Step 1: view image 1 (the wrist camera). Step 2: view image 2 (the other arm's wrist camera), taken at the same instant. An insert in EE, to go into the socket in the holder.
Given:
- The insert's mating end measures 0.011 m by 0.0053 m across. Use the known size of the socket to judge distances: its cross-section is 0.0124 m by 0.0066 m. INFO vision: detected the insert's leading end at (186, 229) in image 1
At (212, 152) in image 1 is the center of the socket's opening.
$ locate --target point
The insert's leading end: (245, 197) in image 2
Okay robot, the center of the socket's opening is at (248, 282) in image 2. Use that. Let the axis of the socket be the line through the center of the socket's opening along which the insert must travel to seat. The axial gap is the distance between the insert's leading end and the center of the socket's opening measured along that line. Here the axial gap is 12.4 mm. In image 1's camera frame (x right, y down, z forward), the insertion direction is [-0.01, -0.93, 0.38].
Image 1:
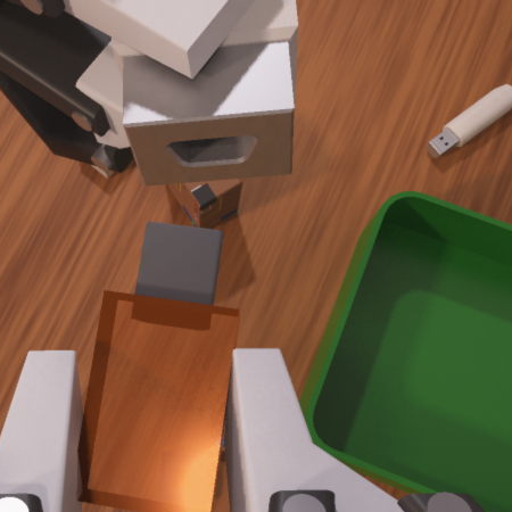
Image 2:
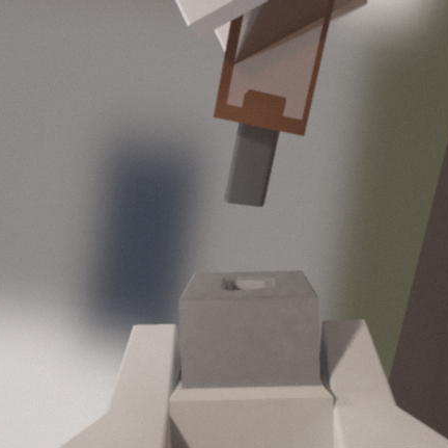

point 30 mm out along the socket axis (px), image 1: (220, 347)
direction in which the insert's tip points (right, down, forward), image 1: [0.15, -0.98, 0.14]
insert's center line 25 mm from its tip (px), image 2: (284, 6)
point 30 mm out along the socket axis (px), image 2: (243, 70)
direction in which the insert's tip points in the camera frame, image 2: [-0.19, 0.94, 0.30]
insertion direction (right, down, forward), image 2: [0.02, 0.99, 0.10]
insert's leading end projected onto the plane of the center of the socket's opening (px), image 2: (248, 287)
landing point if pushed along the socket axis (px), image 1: (184, 154)
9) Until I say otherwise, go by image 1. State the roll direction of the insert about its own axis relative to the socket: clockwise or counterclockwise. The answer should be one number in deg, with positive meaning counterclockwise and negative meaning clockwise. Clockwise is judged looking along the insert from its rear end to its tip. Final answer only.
-3
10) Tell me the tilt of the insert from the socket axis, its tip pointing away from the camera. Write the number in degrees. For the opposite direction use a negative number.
-14
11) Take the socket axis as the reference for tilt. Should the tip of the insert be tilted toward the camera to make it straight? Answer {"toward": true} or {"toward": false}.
{"toward": false}
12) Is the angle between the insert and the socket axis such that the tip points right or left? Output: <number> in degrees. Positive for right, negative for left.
10
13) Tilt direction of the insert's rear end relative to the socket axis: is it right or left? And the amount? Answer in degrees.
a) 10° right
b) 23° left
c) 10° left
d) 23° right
c
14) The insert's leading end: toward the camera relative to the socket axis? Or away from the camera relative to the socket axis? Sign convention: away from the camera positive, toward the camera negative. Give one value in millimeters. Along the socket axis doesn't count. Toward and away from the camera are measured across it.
0
